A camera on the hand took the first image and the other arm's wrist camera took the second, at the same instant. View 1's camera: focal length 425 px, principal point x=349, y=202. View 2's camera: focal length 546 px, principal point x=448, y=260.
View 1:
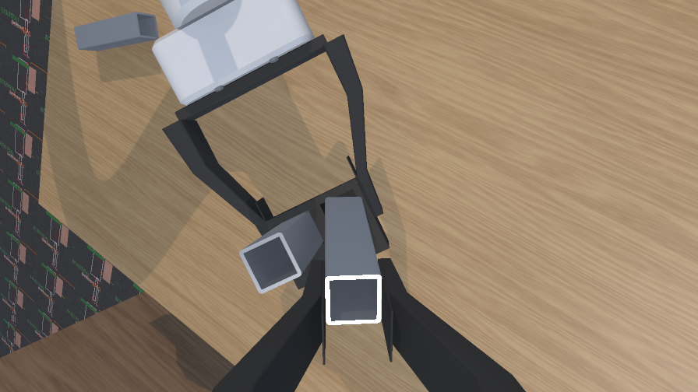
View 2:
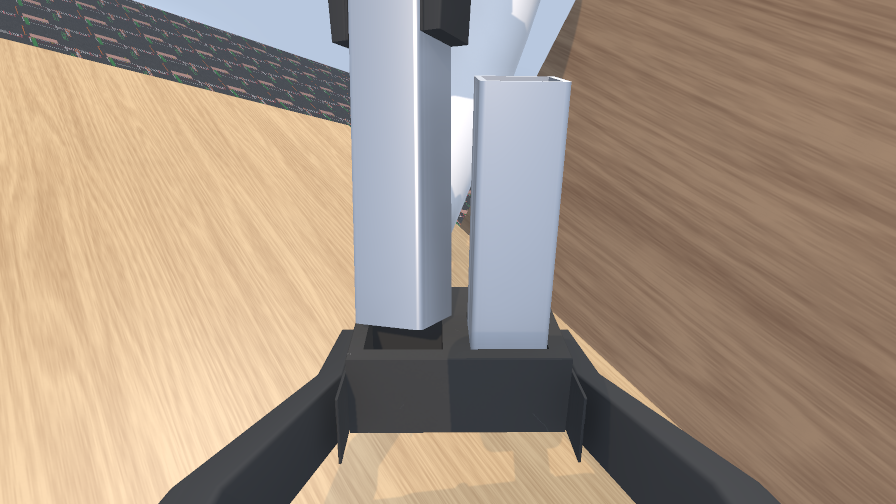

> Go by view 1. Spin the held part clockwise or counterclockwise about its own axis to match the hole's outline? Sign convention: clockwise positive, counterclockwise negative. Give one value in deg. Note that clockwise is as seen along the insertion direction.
-25.5

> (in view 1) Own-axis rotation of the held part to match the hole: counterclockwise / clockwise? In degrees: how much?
Counterclockwise, 25.5 deg

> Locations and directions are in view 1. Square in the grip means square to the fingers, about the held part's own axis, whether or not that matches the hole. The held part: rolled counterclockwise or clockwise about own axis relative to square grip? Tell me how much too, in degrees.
0.0 deg

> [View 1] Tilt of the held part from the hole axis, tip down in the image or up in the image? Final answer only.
Up

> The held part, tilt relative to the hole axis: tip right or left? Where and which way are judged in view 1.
Left

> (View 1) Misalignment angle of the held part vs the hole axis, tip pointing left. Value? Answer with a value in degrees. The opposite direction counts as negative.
6.9
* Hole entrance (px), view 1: x=344, y=213
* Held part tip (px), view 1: x=343, y=214
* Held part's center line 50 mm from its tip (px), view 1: x=348, y=255
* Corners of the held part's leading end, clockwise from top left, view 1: x=324, y=197, x=361, y=196, x=361, y=230, x=325, y=231
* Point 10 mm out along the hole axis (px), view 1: x=342, y=215
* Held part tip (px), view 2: x=404, y=318
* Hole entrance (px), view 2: x=405, y=329
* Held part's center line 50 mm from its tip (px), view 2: x=402, y=131
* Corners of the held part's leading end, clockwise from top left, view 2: x=353, y=323, x=391, y=308, x=453, y=314, x=421, y=330
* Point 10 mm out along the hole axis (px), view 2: x=404, y=297
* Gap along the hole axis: 3 mm
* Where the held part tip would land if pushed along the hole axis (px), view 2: x=405, y=329
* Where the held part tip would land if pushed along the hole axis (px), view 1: x=344, y=213
